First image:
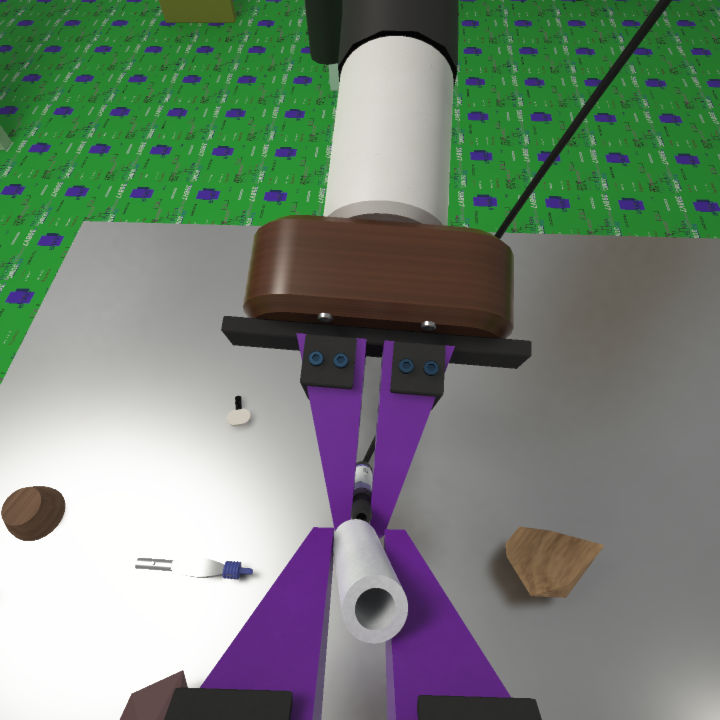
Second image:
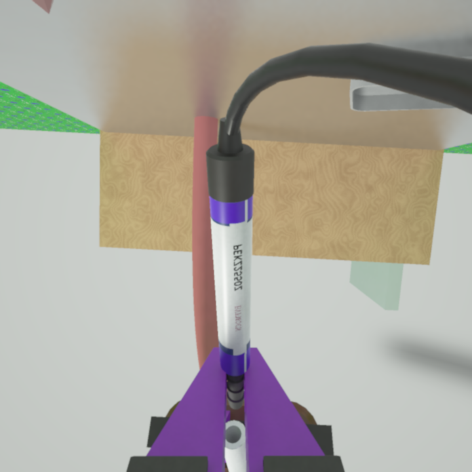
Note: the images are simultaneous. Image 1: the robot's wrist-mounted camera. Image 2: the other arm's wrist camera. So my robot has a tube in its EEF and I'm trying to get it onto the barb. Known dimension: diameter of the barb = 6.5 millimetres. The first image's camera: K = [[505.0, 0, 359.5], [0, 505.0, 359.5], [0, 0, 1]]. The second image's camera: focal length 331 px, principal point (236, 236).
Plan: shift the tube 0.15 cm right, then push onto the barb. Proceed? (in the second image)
No. Tilt the tube's tail end 6° left, pivoting on its leading end. Then make that move, and slide it straight on.
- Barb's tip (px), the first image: (361, 518)
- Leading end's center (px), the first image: (354, 542)
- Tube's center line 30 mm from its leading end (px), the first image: (369, 588)
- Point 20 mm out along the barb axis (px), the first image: (361, 537)
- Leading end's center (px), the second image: (233, 434)
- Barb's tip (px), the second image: (236, 402)
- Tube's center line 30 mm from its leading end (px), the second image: (240, 466)
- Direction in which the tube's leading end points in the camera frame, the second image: [-0.12, -0.83, -0.55]
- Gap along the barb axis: 2.39 cm
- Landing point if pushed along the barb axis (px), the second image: (231, 401)
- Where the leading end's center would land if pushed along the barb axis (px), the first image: (356, 518)
